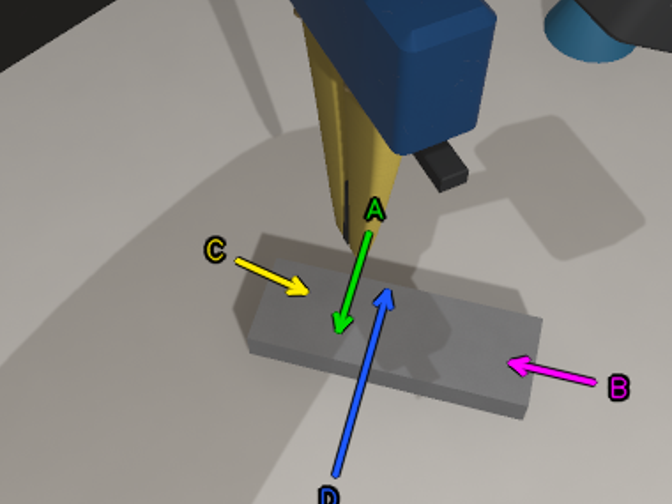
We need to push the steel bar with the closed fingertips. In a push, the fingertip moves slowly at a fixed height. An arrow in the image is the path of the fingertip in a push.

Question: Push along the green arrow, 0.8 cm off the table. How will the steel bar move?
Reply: It slides, and turns counterclockwise by about 30° (seen from above).
